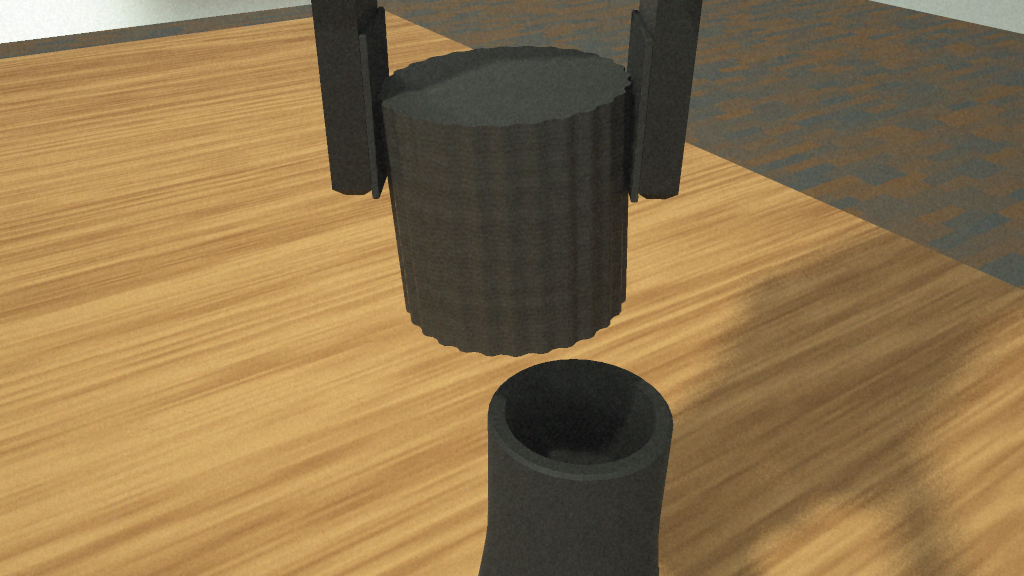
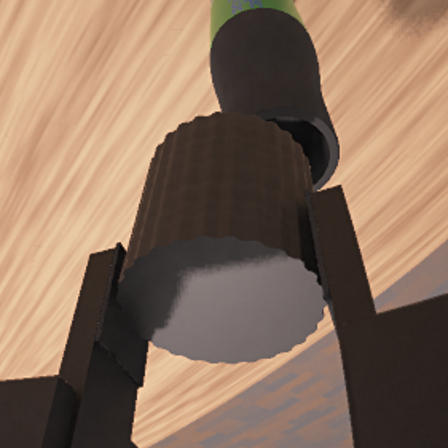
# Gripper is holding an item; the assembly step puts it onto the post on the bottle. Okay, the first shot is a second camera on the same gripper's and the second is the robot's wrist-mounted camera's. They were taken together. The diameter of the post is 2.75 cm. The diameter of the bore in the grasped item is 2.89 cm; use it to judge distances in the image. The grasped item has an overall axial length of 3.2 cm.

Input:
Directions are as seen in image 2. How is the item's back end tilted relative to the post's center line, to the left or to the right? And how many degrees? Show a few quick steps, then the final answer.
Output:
Leading end at x=229, y=181
30 mm back along its center line: x=221, y=301
If it were straight, that would be at x=232, y=298
The difference has a component of 11.2 px to the left
At about 6.39 px/mm, that's 11.2 / 6.39 = 1.8 mm
Its back end leans asin(1.8 / 30) = 3° that way, so its leading end points to the right
Answer: 3 deg left

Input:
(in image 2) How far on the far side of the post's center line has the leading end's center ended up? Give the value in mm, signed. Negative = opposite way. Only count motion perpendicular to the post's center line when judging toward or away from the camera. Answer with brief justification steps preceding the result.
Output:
Image 2: leading end at x=229, y=181, post at x=282, y=159
Image 1: leading end at x=515, y=291, post at x=580, y=411
Let g be the gap along the axis, d the offset away from image 2's camera, and s the offset to the right in image 2
s ≈ -11.7 mm
In image 2 it looks 2.5 mm out along the axis: 0.58 g + 0.81 d + 0.07 s = 2.5
In image 1 it looks 16.8 mm out along the axis: 0.77 g - 0.63 d - 0.08 s = 16.8
Solving: g = 15.1 mm, d = -6.7 mm
Answer: -6.7

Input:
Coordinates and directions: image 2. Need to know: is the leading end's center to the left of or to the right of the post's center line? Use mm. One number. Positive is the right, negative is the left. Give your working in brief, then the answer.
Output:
Leading end at x=229, y=181, post at x=282, y=159
Gap along the axis ≈ 15.1 mm
Pushed straight on, it lands at x=228, y=140
Its miss has a component of 51.3 px to the left
Scale that way ≈ 4.39 px/mm
Offset = 51.3 / 4.39 = 11.7 mm
Answer: -11.7
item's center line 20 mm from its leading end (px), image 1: x=508, y=166
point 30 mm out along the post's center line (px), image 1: x=592, y=231
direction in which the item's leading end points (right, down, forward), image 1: [0.05, 0.85, 0.52]
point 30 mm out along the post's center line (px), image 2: x=297, y=252
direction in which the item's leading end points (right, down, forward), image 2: [0.15, -0.61, 0.78]
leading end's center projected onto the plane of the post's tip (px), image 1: x=514, y=373
